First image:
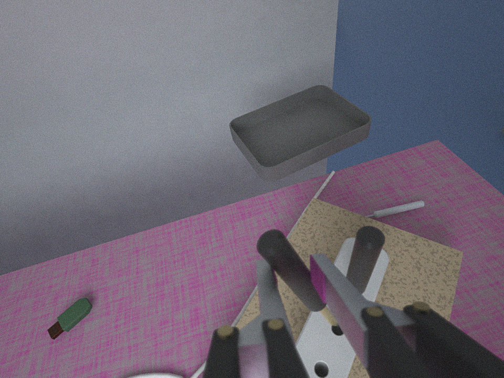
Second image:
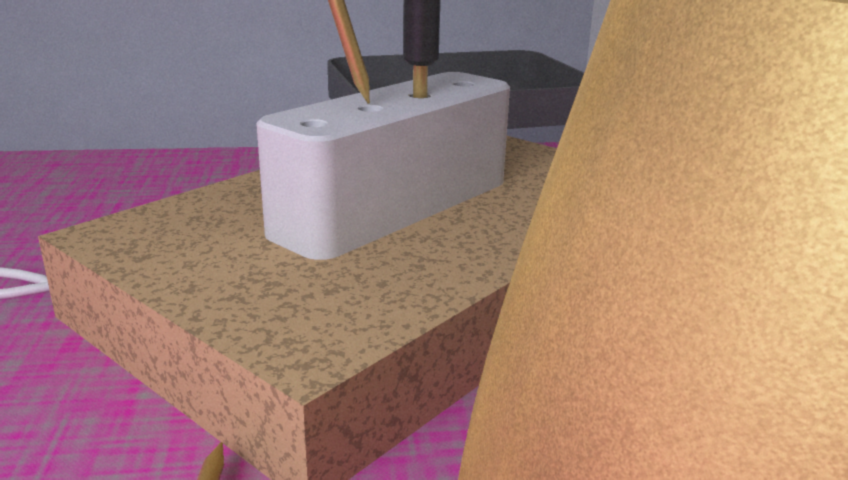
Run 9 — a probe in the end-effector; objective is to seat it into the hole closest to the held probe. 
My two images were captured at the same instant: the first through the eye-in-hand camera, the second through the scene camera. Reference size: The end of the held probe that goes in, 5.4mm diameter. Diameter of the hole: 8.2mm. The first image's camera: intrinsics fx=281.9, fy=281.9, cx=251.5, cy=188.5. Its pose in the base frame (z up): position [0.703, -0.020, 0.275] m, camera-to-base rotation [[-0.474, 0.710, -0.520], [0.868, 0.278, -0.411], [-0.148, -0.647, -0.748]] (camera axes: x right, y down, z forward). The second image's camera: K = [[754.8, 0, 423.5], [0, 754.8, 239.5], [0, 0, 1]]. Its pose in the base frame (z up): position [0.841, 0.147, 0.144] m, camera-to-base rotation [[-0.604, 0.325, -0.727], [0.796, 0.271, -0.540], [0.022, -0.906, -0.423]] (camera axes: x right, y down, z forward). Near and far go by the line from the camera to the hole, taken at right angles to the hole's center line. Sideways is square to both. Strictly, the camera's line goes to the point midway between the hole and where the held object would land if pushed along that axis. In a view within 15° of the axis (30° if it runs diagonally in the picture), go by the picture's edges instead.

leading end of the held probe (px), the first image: (336, 325)
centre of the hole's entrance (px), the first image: (338, 328)
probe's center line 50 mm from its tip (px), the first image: (310, 293)
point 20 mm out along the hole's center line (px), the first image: (340, 319)
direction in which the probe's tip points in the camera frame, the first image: [0.46, 0.64, 0.62]
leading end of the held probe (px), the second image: (368, 103)
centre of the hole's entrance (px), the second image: (370, 108)
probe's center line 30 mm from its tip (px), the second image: (341, 17)
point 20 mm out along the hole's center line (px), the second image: (370, 50)
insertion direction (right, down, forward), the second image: [-0.02, 0.91, 0.42]
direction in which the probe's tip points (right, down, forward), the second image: [0.28, 0.92, 0.28]
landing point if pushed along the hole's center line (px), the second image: (368, 107)
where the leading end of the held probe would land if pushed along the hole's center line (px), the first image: (336, 325)
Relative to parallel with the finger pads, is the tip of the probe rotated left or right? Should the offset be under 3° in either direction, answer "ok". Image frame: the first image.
right
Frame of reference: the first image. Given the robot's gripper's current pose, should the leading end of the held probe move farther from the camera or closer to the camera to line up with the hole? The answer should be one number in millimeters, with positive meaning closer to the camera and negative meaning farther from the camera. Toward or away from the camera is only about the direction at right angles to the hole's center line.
0.9
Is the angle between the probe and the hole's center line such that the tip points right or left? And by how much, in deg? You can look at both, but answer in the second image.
right, 17°
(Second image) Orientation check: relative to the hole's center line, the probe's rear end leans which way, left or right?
left
